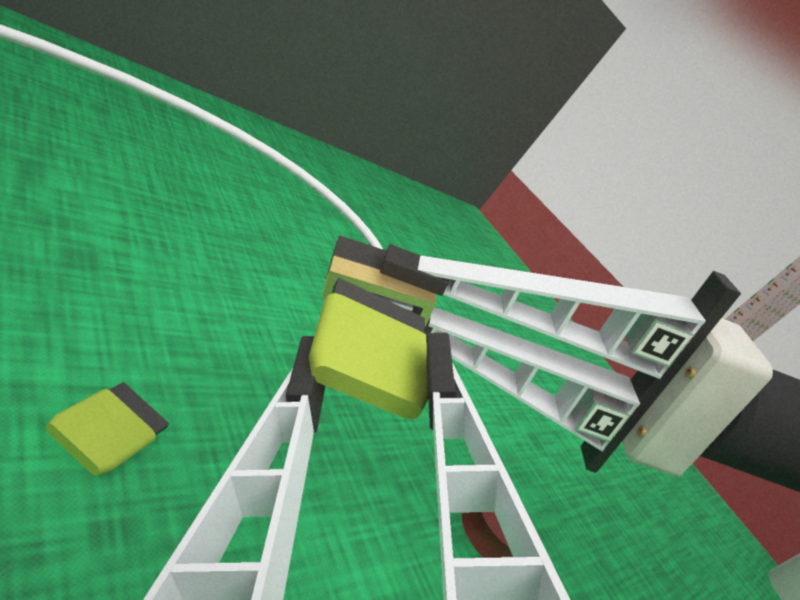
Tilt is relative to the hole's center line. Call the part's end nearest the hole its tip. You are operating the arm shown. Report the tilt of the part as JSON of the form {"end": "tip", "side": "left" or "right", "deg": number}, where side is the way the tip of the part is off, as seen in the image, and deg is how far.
{"end": "tip", "side": "right", "deg": 2}

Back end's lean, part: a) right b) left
b

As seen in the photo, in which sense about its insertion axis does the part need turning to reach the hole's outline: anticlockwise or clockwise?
anticlockwise

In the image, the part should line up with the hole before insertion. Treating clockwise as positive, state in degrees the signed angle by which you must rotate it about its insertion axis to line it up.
-9°

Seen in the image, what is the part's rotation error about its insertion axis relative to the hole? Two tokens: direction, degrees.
clockwise 9

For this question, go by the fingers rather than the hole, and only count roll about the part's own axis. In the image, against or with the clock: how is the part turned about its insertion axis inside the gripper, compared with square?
with the clock

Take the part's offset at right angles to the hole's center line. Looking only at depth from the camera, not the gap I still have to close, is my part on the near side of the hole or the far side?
It's on the near side.

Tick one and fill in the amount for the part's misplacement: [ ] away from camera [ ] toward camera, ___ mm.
Toward camera, 8.9 mm

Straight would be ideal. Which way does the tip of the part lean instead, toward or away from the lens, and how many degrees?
Toward the lens, 3°
